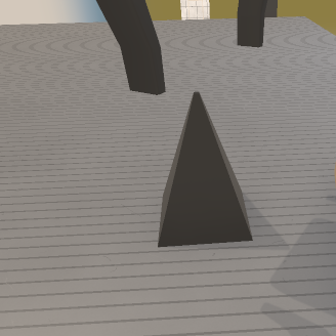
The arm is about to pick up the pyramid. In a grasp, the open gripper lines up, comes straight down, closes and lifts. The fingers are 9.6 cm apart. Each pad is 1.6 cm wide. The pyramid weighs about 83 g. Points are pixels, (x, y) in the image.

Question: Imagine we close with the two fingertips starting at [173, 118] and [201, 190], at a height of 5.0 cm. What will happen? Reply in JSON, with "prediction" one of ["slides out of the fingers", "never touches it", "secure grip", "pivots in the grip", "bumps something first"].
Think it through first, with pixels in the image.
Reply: Way in: clear.
The fingers overlap it by 3.2 cm from their tips.
Width at the pads: 2.4 cm
Once gripped, the pads press on it about 20° from head-on.
Weight: about 83 g
Center of mass: [202, 187], 0.6 cm horizontally from the middle of where it's gripped
The pads can hold that.
Answer: {"prediction": "secure grip"}
